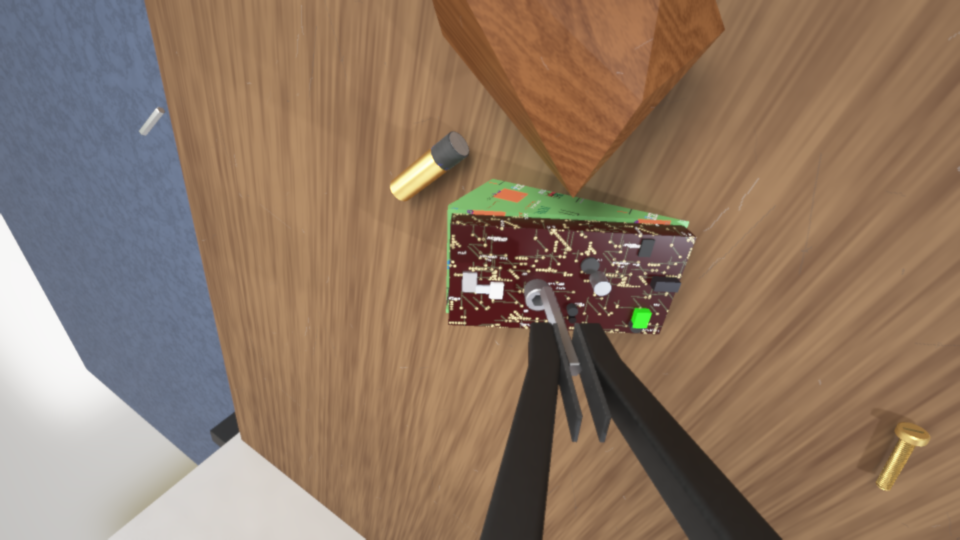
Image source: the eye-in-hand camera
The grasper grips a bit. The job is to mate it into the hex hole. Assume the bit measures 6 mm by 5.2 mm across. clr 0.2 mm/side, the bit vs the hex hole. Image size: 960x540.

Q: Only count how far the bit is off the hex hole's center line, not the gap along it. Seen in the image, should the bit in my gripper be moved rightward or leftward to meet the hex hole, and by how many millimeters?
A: Leftward, 3.9 mm
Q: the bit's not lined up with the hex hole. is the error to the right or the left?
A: to the right
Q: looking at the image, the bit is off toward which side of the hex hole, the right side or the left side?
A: the right side
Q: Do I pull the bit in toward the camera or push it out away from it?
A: Push it out away from the camera, 5.1 mm.
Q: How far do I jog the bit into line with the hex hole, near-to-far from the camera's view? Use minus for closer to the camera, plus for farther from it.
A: +5.1 mm
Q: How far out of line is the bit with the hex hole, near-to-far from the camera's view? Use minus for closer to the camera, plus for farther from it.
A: -5.1 mm
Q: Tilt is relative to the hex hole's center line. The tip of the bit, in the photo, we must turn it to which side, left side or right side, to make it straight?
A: right
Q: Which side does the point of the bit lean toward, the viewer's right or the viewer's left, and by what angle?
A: The viewer's left, 3°
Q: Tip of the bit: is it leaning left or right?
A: Left.
